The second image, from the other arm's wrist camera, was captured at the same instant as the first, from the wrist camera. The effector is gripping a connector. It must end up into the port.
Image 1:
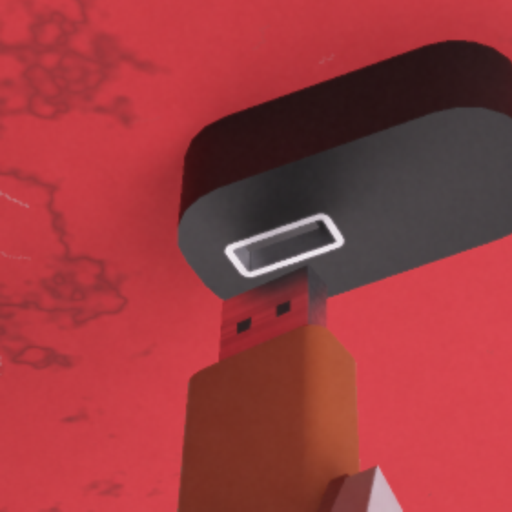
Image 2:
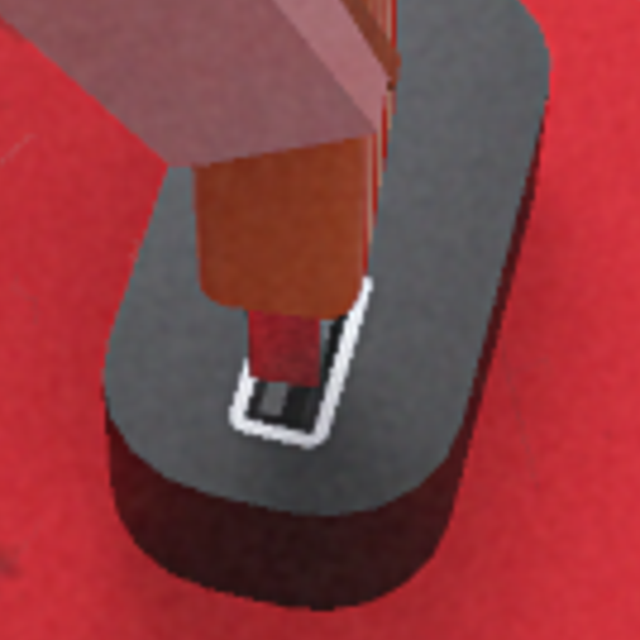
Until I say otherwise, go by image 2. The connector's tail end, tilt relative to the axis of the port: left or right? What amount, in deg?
1° left

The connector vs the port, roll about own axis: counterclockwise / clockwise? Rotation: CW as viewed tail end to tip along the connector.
Counterclockwise

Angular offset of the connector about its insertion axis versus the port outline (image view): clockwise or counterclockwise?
counterclockwise

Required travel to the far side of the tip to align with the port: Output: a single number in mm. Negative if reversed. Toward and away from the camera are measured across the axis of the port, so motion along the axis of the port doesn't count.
1

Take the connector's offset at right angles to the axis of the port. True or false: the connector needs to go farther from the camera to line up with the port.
True

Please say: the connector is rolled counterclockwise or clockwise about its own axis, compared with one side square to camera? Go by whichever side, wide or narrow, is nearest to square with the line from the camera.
Clockwise
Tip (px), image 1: (274, 292)
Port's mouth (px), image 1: (284, 245)
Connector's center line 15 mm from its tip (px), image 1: (272, 390)
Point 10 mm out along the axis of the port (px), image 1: (284, 306)
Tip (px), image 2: (298, 305)
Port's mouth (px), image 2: (301, 349)
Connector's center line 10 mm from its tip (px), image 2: (298, 214)
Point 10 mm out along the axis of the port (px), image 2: (304, 265)
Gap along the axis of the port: 7 mm
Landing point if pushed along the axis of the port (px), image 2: (296, 365)
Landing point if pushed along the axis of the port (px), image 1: (275, 249)
